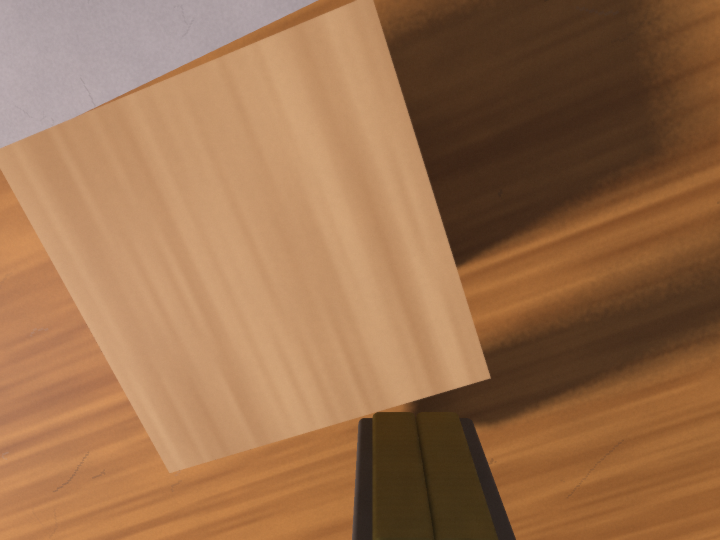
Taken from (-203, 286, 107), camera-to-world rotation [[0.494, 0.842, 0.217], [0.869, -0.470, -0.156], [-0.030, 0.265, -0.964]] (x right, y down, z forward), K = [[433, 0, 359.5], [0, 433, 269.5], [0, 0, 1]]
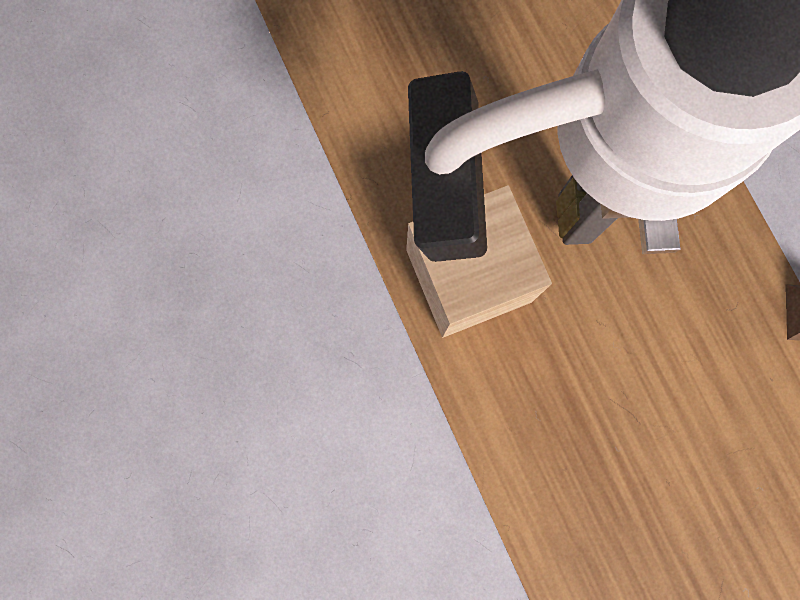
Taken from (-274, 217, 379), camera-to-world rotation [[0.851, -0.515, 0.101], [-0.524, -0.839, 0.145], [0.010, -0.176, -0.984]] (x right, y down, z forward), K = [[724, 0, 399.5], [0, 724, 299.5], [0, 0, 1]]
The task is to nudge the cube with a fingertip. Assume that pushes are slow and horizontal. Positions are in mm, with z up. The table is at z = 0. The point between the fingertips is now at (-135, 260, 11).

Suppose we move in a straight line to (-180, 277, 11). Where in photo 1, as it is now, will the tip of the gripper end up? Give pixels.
(390, 262)

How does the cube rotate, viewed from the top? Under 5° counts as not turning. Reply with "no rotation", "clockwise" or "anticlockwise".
anticlockwise

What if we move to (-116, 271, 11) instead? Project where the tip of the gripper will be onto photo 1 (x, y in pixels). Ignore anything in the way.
(486, 480)
